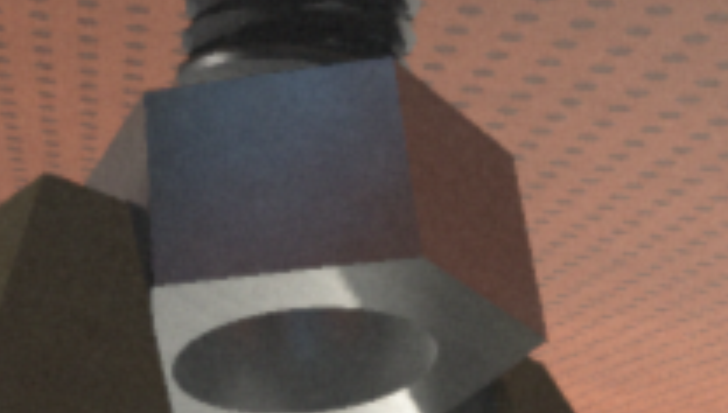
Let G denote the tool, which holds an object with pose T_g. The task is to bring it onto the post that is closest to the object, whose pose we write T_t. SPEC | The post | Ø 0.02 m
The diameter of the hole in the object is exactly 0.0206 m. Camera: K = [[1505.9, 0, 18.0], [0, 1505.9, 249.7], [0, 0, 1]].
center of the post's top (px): [290, 98]
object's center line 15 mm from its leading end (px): [300, 342]
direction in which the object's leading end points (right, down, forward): [0.00, -0.88, 0.48]
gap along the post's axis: 7.2 mm
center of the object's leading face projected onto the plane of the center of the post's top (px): [293, 98]
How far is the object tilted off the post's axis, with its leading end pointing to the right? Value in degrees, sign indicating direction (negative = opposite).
-11
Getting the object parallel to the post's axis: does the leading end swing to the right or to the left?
right
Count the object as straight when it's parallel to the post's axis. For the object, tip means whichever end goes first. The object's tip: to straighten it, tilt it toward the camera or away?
Toward, by 15°.
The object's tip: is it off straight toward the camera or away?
Away, by 15°.
